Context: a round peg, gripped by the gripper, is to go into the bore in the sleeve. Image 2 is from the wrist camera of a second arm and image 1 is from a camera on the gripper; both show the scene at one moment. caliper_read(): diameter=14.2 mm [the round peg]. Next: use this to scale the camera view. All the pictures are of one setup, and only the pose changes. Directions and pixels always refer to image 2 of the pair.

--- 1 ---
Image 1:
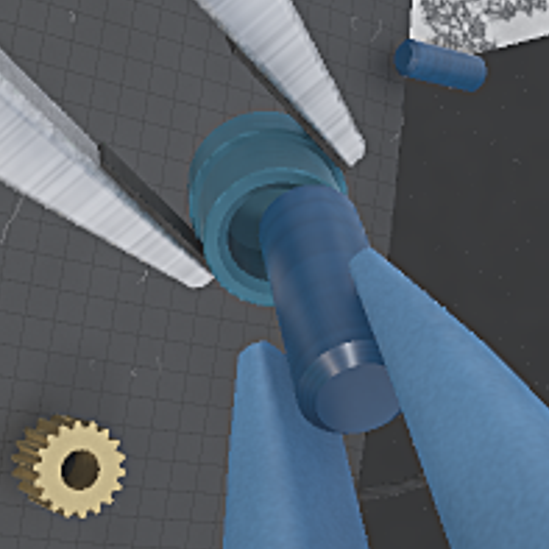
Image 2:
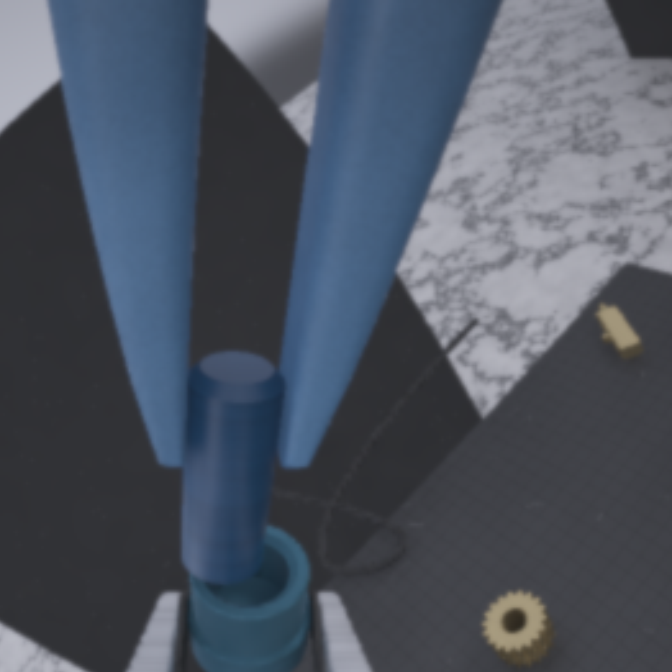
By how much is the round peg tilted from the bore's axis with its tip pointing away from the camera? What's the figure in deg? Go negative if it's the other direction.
-9
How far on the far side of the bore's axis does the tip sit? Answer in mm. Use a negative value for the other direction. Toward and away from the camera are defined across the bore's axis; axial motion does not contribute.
0.3
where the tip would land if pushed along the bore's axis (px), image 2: [222, 567]

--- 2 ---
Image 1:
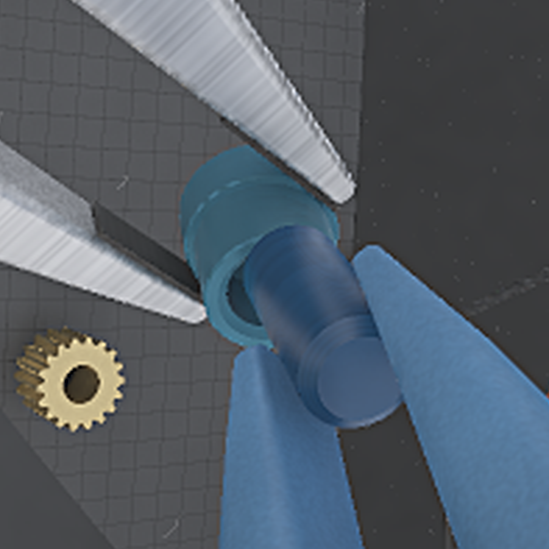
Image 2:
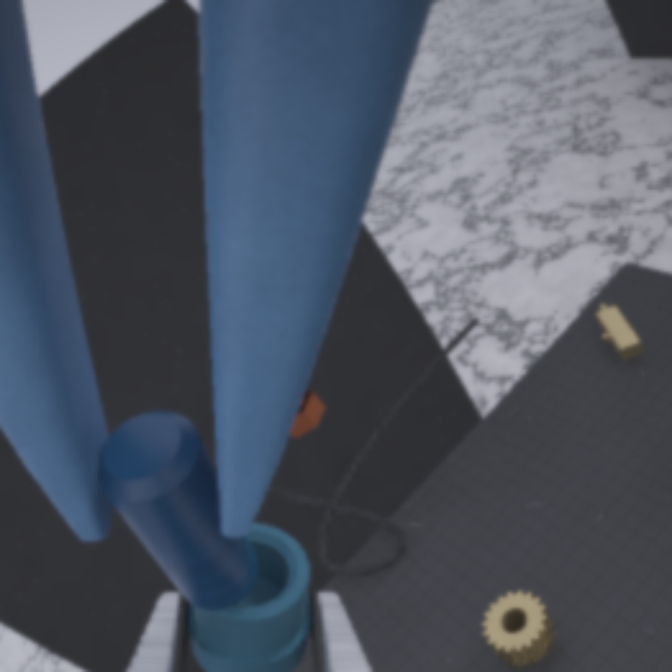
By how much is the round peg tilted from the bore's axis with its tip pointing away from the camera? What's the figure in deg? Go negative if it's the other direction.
10
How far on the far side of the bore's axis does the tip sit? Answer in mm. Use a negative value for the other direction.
-3.0
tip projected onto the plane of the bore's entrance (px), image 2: [220, 582]

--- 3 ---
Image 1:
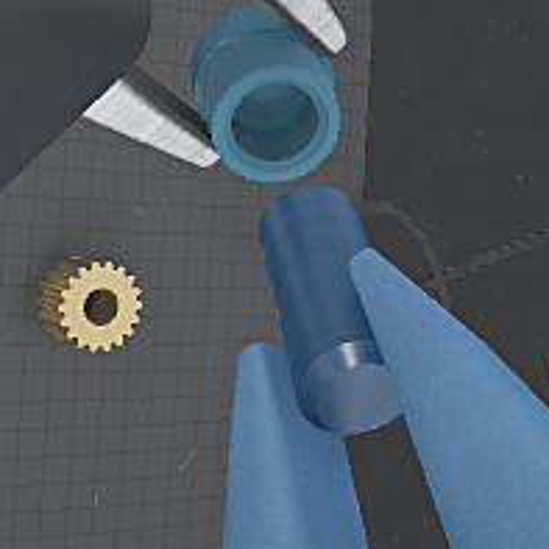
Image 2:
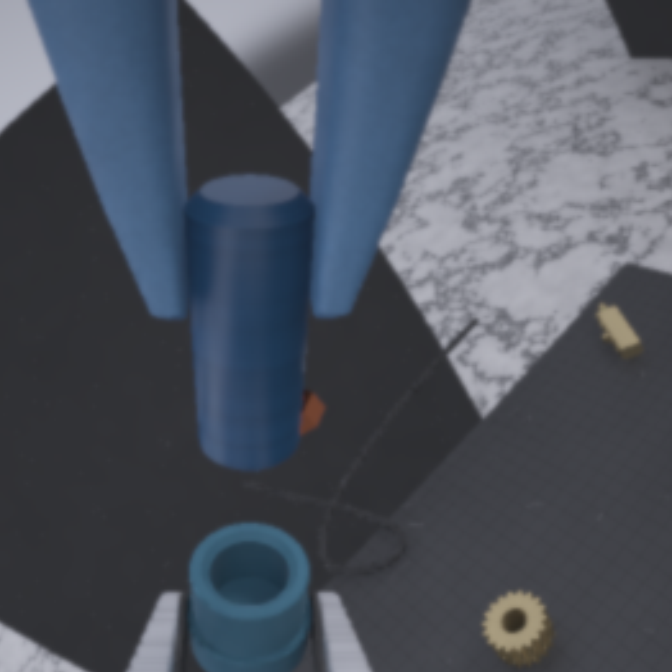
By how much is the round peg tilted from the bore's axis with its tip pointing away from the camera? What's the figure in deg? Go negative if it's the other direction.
0
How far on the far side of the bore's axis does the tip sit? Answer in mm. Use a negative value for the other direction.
0.0
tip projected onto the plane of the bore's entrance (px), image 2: [249, 567]

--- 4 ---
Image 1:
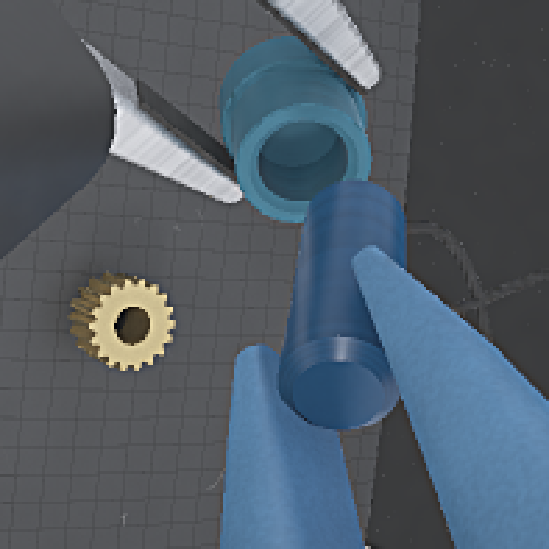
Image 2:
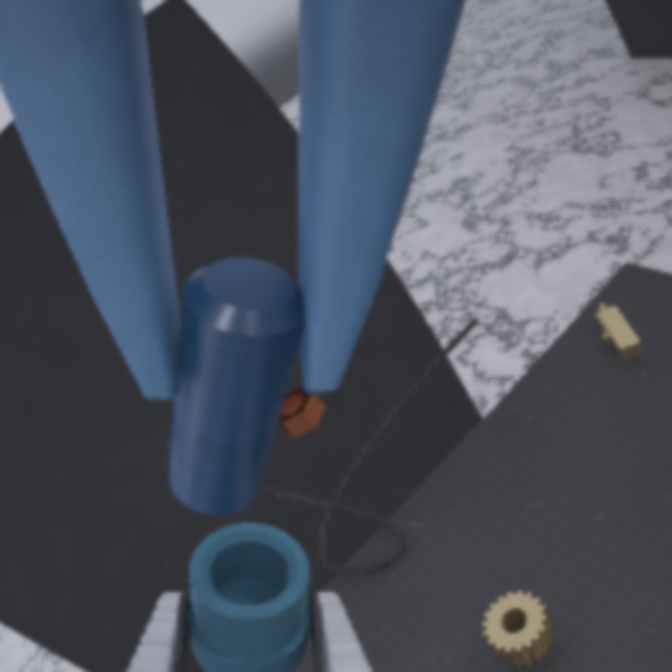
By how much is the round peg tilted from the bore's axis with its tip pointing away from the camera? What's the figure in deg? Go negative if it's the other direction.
8
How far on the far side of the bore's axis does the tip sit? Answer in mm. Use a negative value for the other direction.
1.4
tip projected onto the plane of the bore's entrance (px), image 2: [218, 562]

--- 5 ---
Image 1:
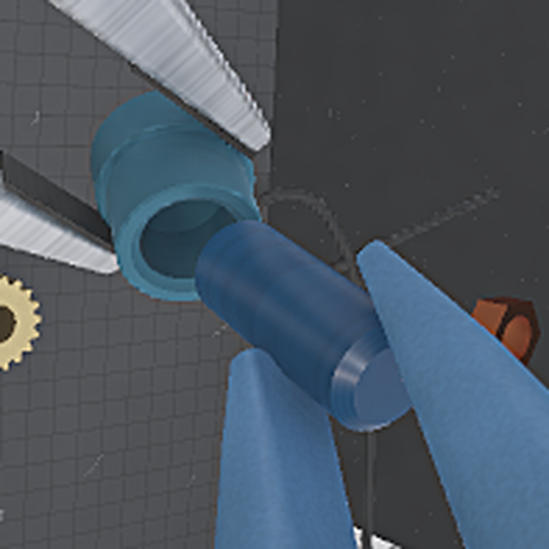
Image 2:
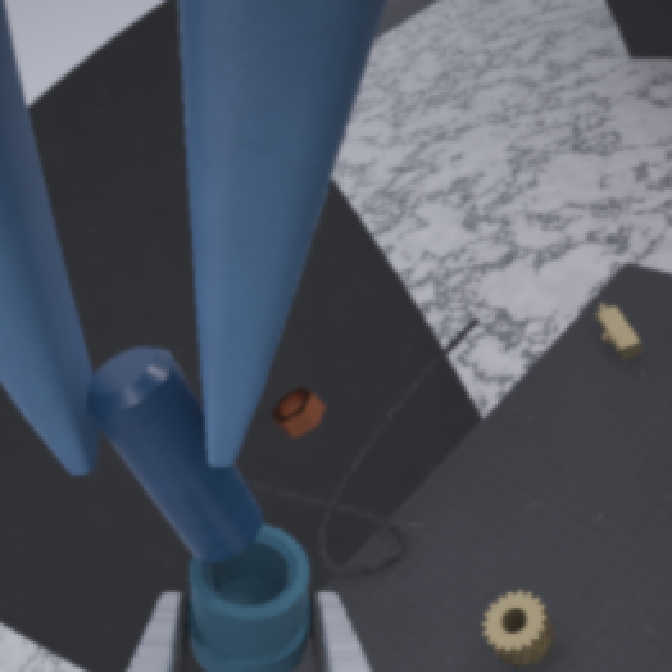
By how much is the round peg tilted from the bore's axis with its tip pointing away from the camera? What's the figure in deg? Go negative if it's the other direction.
-2
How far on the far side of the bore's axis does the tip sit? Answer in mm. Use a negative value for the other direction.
4.1
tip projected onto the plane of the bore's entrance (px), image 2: [229, 550]

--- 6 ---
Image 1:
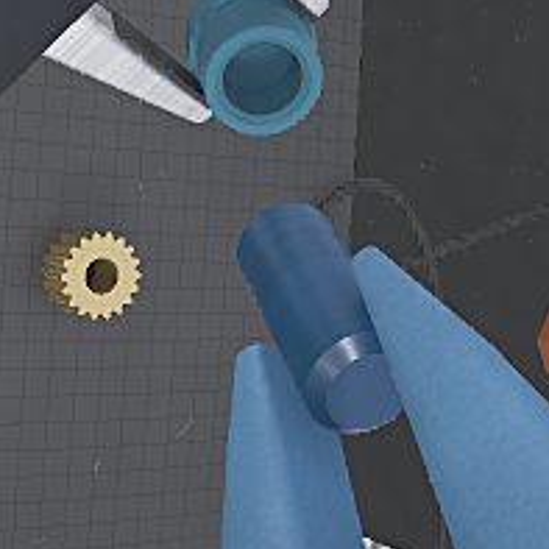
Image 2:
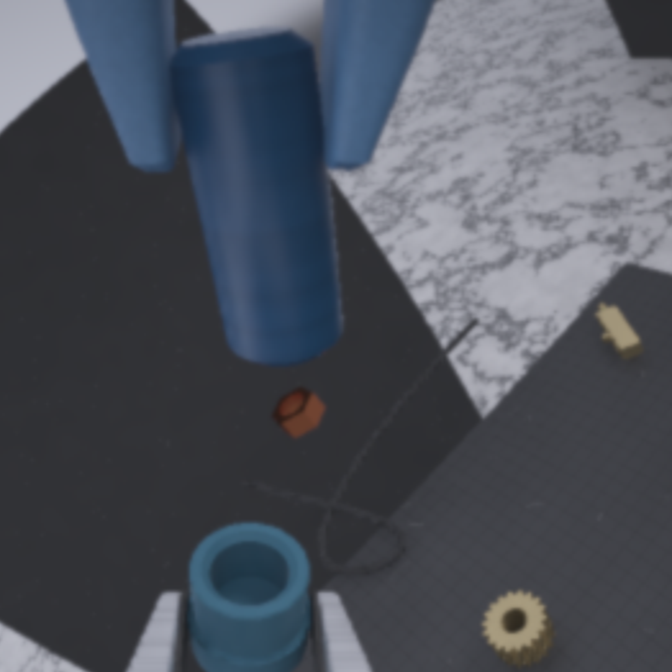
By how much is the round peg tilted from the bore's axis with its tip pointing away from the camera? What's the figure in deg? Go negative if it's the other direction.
0
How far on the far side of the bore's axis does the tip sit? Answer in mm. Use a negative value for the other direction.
-0.3
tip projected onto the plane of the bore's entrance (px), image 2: [275, 569]
